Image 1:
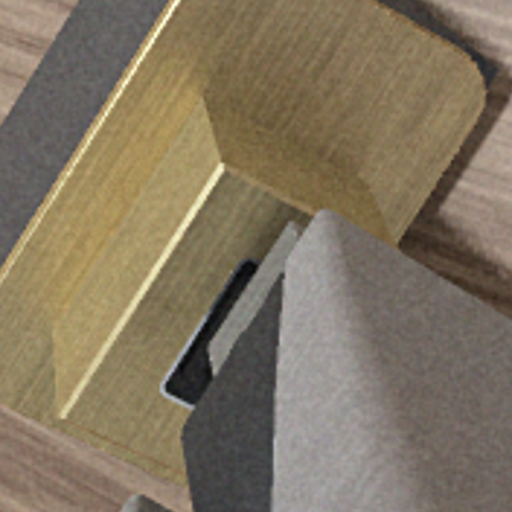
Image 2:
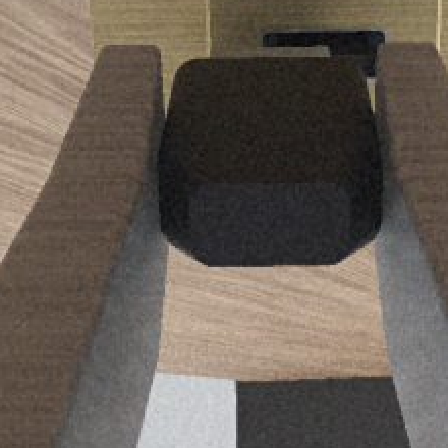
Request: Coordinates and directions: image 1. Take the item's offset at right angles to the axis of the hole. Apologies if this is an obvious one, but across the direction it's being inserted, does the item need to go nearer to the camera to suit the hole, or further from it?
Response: further

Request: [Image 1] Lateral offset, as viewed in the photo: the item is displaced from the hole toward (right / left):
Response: Right

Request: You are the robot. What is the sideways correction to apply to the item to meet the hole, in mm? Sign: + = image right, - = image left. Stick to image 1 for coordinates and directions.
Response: -3.9 mm

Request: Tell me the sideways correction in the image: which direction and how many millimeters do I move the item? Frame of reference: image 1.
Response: Left, 3.9 mm
